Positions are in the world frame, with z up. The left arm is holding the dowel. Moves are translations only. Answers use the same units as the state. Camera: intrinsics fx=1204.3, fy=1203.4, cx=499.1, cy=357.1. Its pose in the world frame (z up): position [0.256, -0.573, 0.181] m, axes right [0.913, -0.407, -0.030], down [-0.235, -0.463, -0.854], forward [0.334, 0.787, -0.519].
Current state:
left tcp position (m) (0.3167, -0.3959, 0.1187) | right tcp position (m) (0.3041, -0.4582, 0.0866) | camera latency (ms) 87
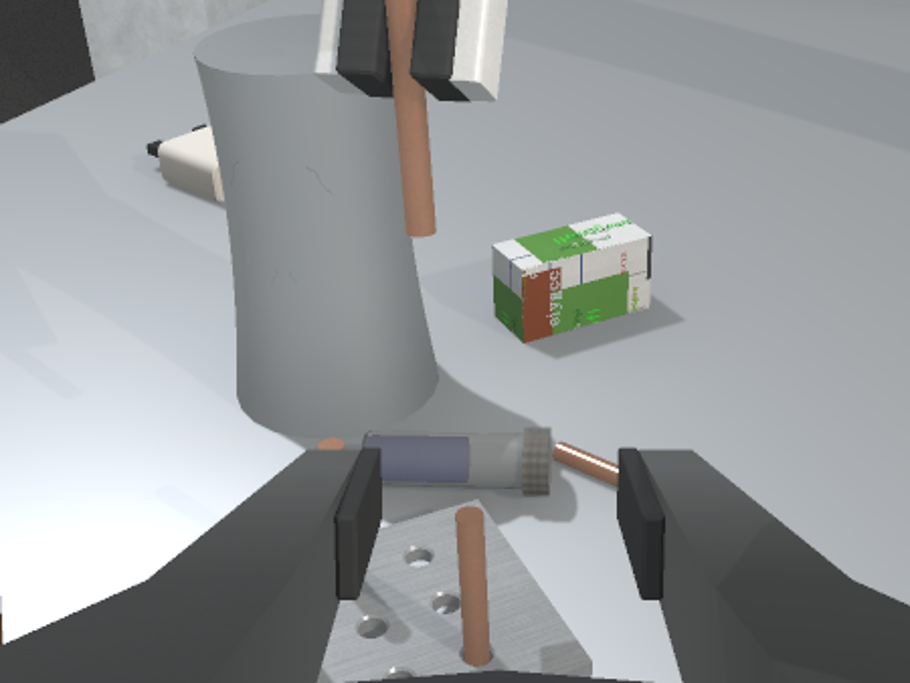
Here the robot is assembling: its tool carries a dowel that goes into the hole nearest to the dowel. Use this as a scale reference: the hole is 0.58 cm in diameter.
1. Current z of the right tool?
0.0866 m
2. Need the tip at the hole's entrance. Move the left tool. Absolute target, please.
(0.3164, -0.3963, 0.0358)
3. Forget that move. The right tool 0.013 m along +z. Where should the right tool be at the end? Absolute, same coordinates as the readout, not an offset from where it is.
(0.3041, -0.4582, 0.0996)
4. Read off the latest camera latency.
87 ms
